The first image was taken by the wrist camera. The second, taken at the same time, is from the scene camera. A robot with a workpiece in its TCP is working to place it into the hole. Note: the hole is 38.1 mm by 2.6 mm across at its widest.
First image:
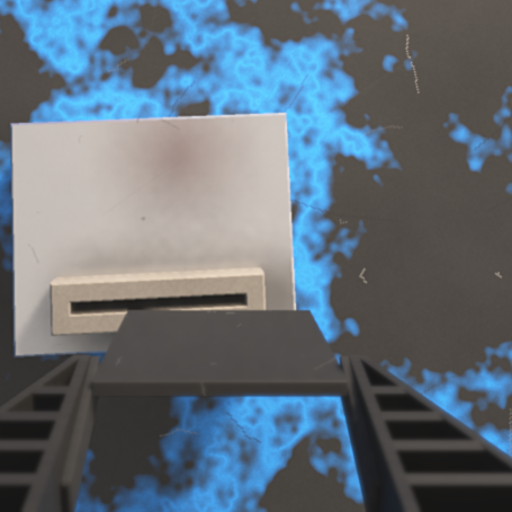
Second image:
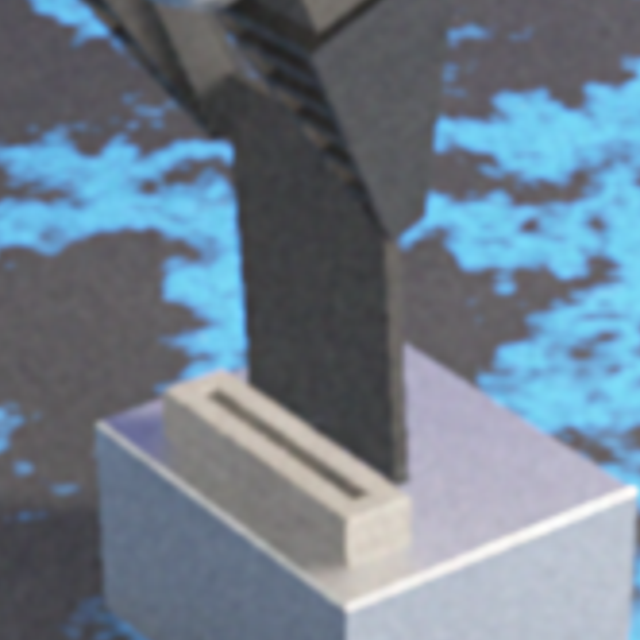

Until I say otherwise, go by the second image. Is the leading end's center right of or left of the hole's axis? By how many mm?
6 mm right
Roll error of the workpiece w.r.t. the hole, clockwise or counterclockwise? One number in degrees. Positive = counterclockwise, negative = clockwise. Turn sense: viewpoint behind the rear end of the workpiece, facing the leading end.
-2.3
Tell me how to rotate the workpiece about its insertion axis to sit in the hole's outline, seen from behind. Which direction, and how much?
Counterclockwise, 2.3 degrees
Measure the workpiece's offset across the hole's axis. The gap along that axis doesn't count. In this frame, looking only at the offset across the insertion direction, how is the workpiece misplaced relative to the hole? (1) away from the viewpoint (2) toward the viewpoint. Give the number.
2
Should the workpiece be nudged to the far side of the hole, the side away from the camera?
Yes
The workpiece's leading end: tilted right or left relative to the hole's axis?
Right
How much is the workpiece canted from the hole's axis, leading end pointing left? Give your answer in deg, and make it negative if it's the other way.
-2.4
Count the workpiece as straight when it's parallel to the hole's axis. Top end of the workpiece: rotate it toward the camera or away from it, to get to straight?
Toward
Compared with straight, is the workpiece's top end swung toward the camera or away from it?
The top end is swung away from the camera.
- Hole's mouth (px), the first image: [158, 304]
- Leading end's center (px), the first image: [218, 315]
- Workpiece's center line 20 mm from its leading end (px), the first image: [219, 339]
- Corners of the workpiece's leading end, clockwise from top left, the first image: [128, 309], [309, 309], [309, 320], [128, 320]
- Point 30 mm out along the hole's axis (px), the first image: [154, 336]
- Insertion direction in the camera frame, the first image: [-0.05, 0.10, 0.99]
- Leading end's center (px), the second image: [326, 433]
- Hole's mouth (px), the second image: [283, 441]
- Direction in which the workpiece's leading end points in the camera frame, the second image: [0.07, 0.84, 0.54]
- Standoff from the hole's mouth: 8 mm
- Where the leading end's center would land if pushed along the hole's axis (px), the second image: [326, 481]
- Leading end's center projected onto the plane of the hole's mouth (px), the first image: [217, 308]
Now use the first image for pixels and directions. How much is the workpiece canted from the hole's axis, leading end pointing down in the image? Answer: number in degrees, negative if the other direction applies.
-1.1
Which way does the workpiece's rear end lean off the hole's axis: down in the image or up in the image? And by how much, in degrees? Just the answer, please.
1.1 deg down
